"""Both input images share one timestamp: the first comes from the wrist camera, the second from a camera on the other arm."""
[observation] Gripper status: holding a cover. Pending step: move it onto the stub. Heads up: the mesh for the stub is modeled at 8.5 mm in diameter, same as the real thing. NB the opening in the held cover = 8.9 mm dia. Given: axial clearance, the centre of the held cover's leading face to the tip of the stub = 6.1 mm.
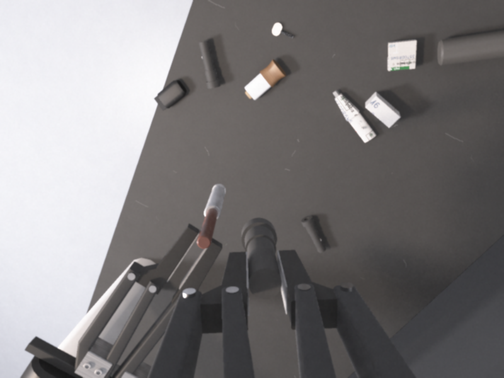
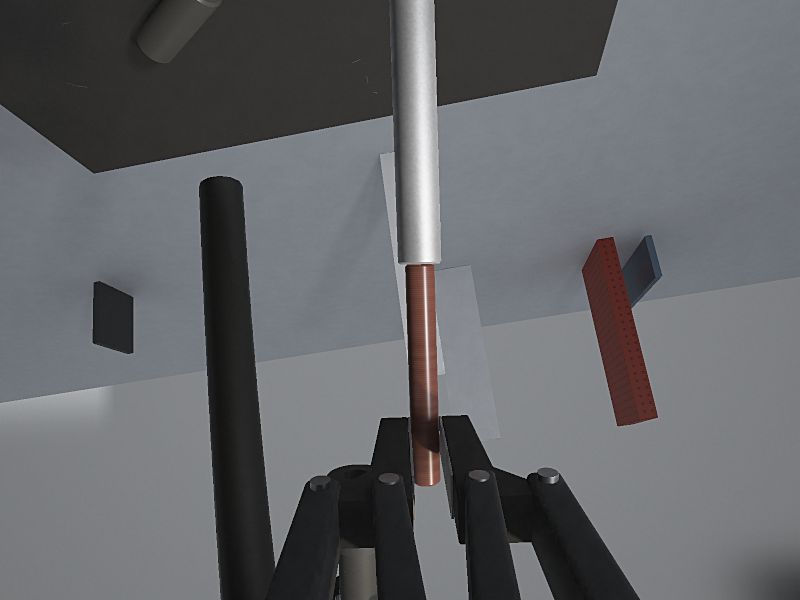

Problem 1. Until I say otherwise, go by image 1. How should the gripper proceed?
Shift the cover 3.17 cm left and 1.04 cm away from the camera. Then slide it straight on.
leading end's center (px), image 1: (258, 234)
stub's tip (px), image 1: (203, 242)
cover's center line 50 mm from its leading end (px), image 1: (263, 270)
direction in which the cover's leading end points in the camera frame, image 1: [-0.03, -0.21, 0.98]
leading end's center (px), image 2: (355, 474)
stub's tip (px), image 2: (426, 482)
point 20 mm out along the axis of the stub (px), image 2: (428, 547)
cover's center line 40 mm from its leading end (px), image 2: (360, 587)
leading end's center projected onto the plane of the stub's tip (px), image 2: (354, 456)
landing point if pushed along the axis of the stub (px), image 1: (258, 230)
